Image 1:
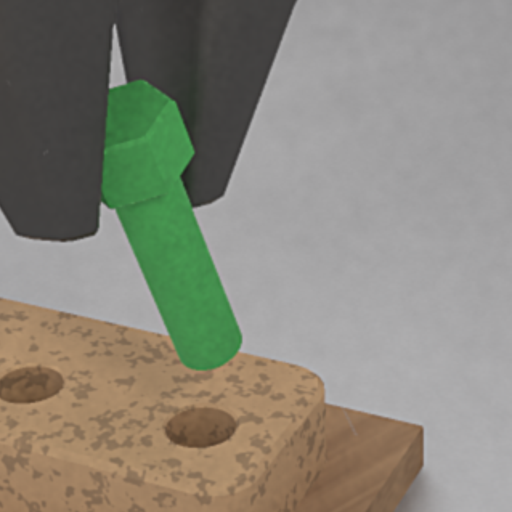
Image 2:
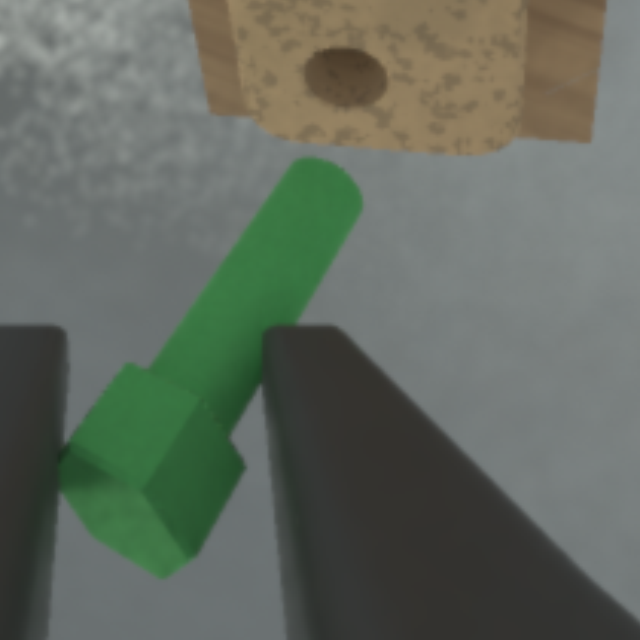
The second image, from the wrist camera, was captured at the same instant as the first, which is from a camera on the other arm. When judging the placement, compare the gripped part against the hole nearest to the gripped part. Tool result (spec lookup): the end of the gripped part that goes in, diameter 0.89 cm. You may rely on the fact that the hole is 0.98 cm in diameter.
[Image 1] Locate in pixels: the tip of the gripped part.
x=213, y=352
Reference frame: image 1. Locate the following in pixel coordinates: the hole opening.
x=200, y=425
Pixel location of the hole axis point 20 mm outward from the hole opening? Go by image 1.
x=192, y=299
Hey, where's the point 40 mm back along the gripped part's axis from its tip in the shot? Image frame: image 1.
x=118, y=123
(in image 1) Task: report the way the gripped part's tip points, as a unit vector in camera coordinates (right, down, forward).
[0.24, 0.76, 0.60]
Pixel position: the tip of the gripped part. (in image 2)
x=329, y=182
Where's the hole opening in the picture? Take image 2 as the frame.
x=345, y=80
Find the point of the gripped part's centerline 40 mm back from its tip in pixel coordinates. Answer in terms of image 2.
x=124, y=501
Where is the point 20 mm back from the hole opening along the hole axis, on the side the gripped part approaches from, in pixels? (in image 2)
x=324, y=218
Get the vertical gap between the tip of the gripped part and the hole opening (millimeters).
12.8 mm
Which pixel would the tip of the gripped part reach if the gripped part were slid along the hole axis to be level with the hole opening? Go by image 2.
x=342, y=98
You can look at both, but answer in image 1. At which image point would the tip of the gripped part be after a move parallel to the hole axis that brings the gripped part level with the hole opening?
x=218, y=432
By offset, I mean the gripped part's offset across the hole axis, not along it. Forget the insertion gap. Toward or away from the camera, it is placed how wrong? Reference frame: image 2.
Too far away from the camera
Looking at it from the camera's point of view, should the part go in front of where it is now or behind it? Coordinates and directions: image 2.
front
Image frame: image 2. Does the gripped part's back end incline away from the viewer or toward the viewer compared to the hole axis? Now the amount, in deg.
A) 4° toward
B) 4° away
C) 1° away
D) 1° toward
A
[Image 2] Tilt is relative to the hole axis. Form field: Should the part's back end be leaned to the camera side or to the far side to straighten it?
The back end should be leaned 4° to the far side.
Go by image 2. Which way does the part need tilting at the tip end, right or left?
Left
